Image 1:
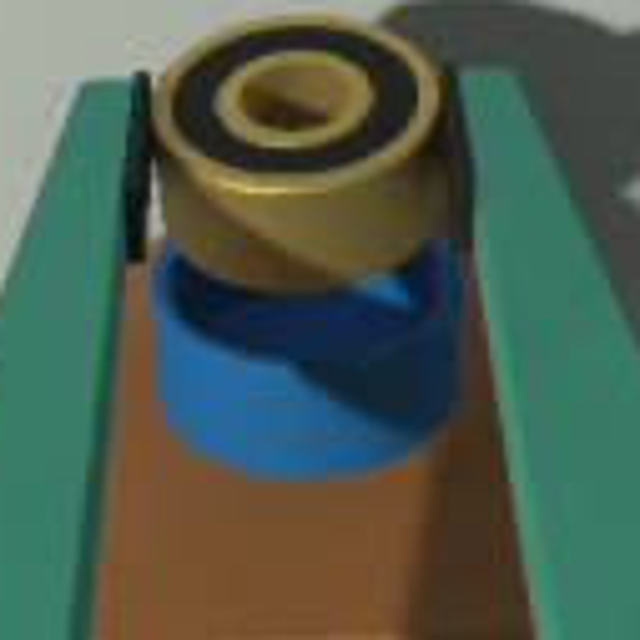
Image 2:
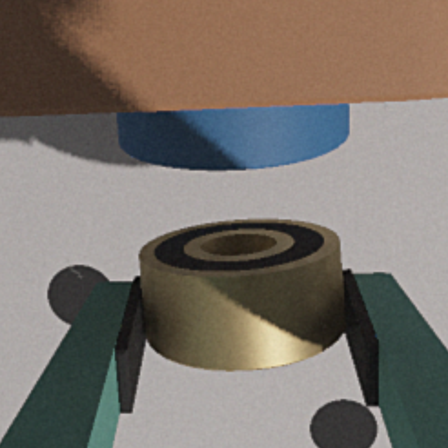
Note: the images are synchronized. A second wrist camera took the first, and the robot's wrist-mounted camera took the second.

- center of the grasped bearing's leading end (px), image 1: [302, 195]
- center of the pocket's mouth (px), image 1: [304, 272]
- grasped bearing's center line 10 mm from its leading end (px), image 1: [294, 100]
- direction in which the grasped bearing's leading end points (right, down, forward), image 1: [0.06, 0.83, 0.56]
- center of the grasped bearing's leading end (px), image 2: [238, 244]
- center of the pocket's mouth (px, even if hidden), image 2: [233, 136]
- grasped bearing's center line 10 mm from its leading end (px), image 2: [245, 325]
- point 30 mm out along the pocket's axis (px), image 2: [243, 356]
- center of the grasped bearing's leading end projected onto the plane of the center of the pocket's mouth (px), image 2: [234, 150]
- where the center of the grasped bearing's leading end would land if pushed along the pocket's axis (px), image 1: [305, 311]
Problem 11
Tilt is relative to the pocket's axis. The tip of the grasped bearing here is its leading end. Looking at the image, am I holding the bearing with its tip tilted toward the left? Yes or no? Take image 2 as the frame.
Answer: Yes
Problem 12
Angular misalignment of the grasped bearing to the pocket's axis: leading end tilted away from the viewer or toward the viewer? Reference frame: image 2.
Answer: away
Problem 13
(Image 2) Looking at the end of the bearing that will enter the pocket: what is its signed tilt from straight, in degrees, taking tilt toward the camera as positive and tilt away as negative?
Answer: -7°
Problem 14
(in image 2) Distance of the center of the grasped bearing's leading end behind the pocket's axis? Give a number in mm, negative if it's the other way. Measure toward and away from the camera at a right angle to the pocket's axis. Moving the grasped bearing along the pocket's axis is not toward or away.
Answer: -5.9
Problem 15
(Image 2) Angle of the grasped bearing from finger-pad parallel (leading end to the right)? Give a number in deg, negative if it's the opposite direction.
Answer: -2
